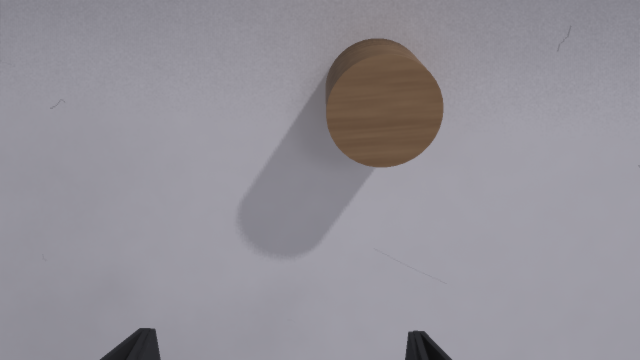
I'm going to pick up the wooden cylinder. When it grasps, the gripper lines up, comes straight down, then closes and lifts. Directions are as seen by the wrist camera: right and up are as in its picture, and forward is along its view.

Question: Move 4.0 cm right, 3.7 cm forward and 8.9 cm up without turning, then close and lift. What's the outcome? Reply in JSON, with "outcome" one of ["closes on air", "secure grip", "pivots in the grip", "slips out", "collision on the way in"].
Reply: {"outcome": "secure grip"}

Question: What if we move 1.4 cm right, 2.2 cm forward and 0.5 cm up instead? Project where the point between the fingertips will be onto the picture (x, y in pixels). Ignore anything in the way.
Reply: [327, 314]

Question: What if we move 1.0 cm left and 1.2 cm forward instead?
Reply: [254, 336]

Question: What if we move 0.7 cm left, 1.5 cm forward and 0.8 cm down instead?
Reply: [264, 358]

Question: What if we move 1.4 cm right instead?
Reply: [327, 349]

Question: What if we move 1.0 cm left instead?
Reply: [248, 349]

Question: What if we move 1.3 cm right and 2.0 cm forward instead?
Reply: [325, 329]
